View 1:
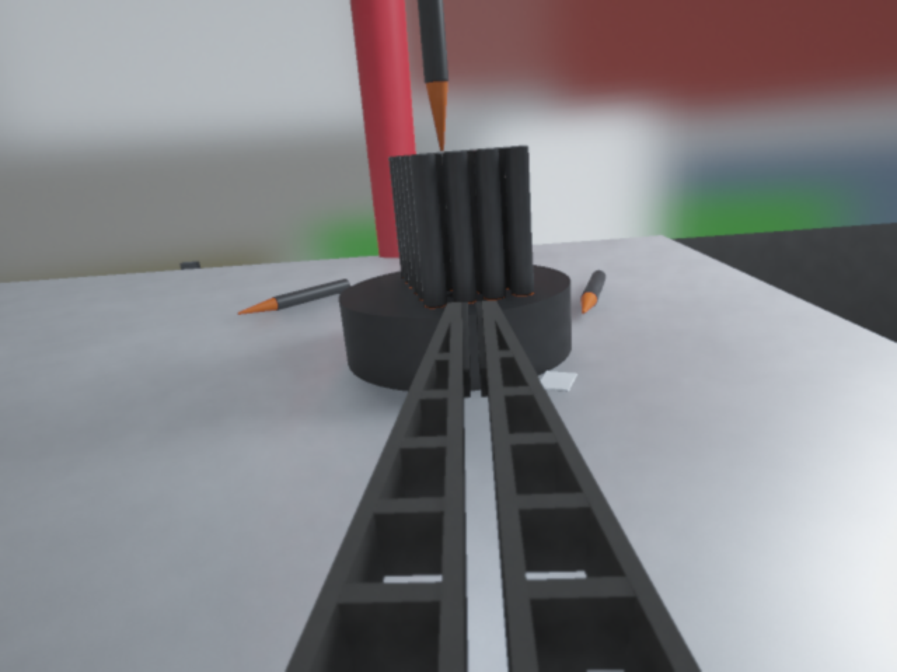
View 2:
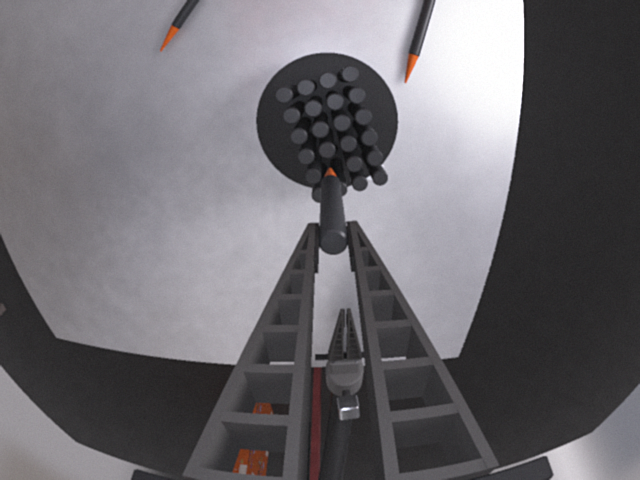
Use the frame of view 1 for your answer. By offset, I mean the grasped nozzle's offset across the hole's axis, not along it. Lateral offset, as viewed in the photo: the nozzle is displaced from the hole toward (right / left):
Left
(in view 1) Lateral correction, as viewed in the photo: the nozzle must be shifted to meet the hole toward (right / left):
Right
